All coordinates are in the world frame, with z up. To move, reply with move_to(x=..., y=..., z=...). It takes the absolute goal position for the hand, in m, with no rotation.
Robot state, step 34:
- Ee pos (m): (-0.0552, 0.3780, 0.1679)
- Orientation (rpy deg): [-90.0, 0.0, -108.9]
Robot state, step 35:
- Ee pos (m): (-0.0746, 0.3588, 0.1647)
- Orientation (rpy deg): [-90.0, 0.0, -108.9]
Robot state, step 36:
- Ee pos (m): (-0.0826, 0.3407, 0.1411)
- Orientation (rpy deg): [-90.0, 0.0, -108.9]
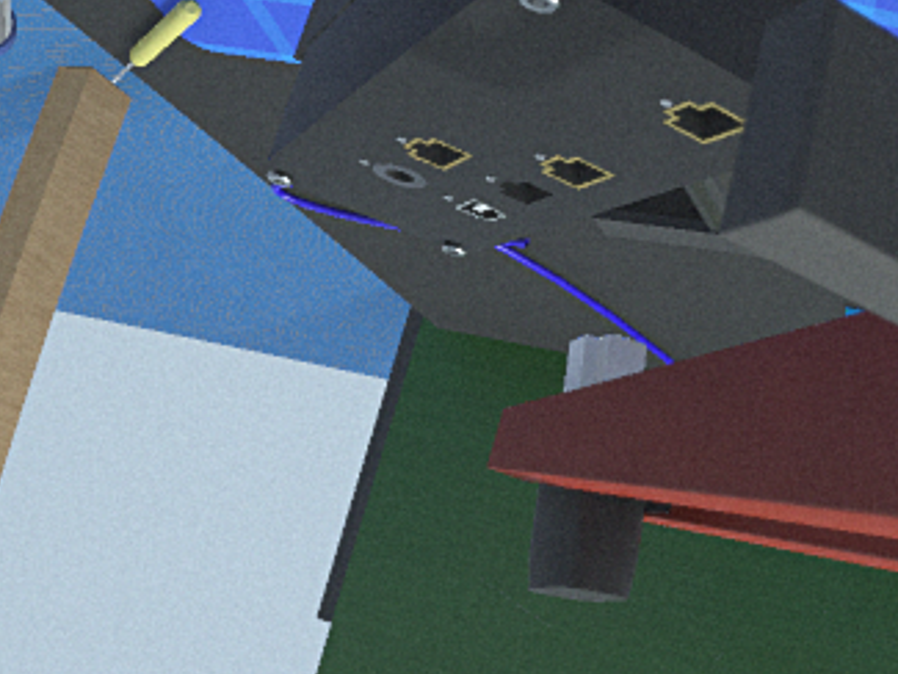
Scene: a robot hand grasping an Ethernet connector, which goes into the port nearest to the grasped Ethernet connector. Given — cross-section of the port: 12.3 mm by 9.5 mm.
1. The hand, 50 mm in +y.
move_to(x=-0.0826, y=0.3907, z=0.1411)
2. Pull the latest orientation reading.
[-90.0, 0.0, -108.9]
